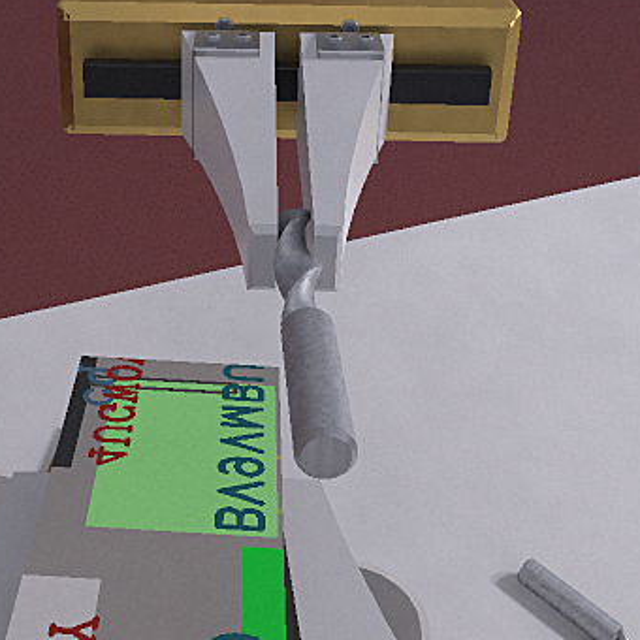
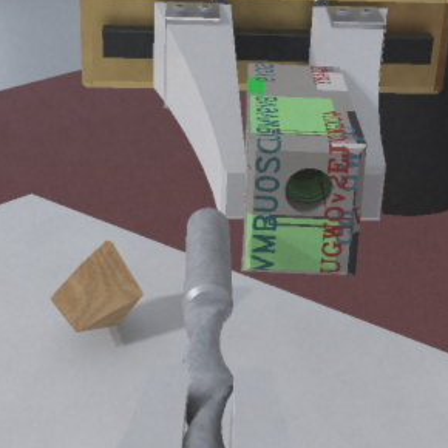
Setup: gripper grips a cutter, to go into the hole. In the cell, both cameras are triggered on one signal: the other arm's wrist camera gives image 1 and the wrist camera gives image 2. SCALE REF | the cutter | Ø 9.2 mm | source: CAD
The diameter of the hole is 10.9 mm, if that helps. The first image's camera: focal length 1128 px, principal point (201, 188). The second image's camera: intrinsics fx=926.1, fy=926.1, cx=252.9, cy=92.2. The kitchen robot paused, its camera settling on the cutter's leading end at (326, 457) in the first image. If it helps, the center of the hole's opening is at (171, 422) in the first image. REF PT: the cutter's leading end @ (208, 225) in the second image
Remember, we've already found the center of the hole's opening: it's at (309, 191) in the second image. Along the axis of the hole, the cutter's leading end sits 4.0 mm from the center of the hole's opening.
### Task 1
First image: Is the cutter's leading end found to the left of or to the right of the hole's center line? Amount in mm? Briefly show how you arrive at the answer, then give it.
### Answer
Leading end at (326, 457), hole at (171, 422)
Gap along the axis ≈ 4.0 mm
Pushed straight in, it lands at (327, 475)
Its miss has a component of 157.1 px right
Scale that way ≈ 7.27 px/mm
Offset = 157.1 / 7.27 = 21.6 mm
=> Right, 21.6 mm
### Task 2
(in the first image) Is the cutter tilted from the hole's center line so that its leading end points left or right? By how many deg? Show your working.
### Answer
Leading end at (326, 457)
50 mm back along its center line: (301, 285)
If it were straight, that would be at (312, 286)
The difference has a component of 11.1 px left
At about 5.5 px/mm, that's 11.1 / 5.5 = 2.0 mm
Its rear end leans asin(2.0 / 50) = 2° that way, so its leading end points right
=> Right, 2 degrees
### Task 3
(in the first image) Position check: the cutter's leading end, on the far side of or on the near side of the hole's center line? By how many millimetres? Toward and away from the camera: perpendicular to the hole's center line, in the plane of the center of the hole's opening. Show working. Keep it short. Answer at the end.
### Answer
The first image: leading end at (326, 457), hole at (171, 422)
The second image: leading end at (208, 225), hole at (309, 191)
Let g be the gap along the axis, d the offset away from the first image's camera, and s the offset to the right in the first image
s ≈ 21.6 mm
In the first image it looks -2.3 mm out along the axis: 0.59 g - 0.8 d + 0.09 s = -2.3
In the second image it looks 3.9 mm out along the axis: 0.4 g + 0.89 d - 0.23 s = 3.9
Solving: g = 3.9 mm, d = 8.2 mm
=> Far side, 8.2 mm
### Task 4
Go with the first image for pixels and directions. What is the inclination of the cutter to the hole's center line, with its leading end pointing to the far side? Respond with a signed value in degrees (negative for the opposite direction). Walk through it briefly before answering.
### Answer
Leading end at (326, 457)
50 mm back along its center line: (301, 285)
If it were straight, that would be at (312, 286)
The difference has a component of 0.3 px to the near side
At about 4.82 px/mm, that's 0.3 / 4.82 = 0.1 mm
Its rear end leans asin(0.1 / 50) = 0° that way
=> 0
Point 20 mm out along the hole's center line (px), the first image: (181, 344)
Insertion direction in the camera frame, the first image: [-0.05, 0.41, -0.91]
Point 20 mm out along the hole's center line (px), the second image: (315, 230)
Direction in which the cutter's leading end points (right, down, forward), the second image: [-0.05, -0.29, 0.95]
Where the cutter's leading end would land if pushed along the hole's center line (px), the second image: (208, 217)
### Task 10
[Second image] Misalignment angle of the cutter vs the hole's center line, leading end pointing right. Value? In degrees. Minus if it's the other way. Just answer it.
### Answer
-2
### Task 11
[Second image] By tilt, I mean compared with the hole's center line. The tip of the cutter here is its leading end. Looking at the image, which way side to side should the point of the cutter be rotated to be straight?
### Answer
Right
